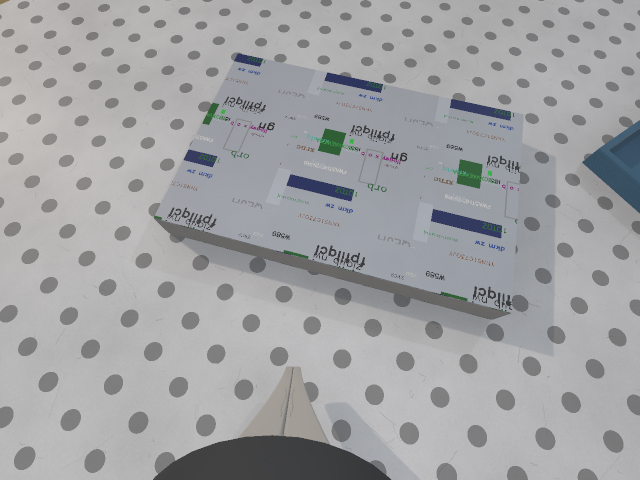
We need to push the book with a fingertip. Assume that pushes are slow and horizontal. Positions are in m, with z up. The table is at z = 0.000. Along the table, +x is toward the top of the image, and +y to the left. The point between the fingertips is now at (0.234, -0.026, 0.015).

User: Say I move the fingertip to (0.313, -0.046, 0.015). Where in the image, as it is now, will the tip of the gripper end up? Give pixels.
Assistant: (336, 213)

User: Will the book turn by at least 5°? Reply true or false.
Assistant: false

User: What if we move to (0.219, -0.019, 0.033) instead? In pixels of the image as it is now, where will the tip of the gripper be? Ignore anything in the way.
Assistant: (271, 411)
